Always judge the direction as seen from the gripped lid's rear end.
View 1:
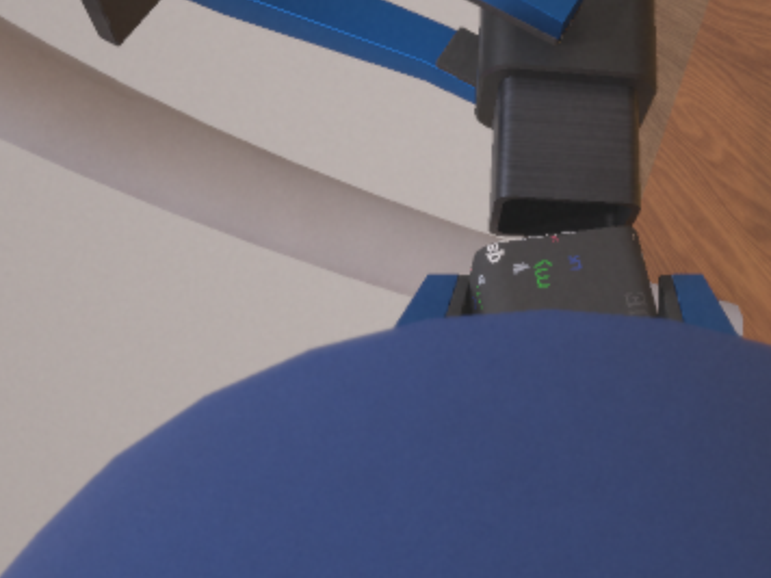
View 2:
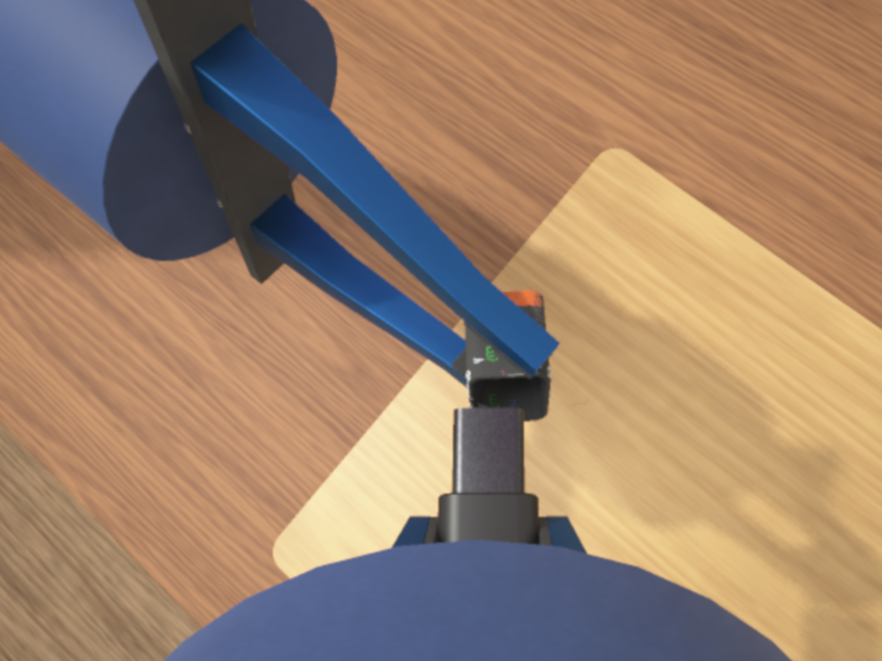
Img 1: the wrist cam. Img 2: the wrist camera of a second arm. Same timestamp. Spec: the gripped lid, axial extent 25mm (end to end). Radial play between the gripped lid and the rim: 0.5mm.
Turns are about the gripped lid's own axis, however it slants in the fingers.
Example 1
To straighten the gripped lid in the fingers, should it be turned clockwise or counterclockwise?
counterclockwise
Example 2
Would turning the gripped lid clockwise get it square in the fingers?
no
